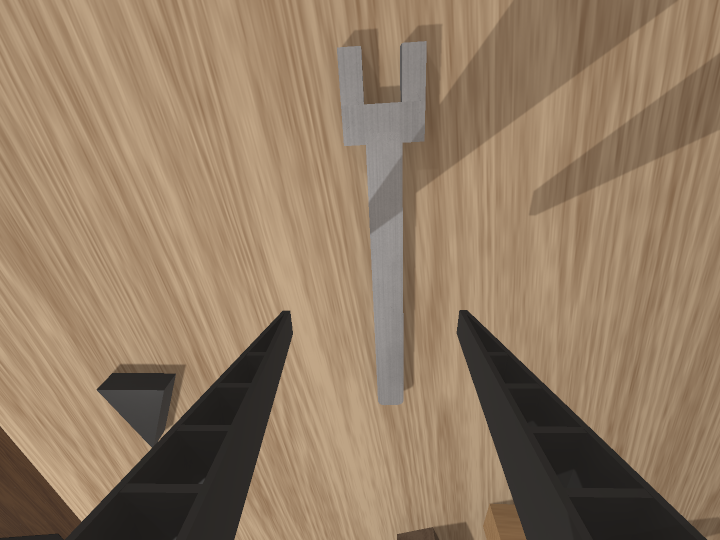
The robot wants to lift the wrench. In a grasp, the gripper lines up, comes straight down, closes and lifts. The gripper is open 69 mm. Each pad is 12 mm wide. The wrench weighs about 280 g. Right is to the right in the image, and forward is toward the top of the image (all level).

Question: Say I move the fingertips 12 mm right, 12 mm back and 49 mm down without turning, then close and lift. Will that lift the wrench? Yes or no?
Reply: Yes

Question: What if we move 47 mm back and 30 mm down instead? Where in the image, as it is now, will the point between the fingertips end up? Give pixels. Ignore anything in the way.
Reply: (372, 362)

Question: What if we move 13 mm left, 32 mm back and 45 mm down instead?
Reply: (349, 324)
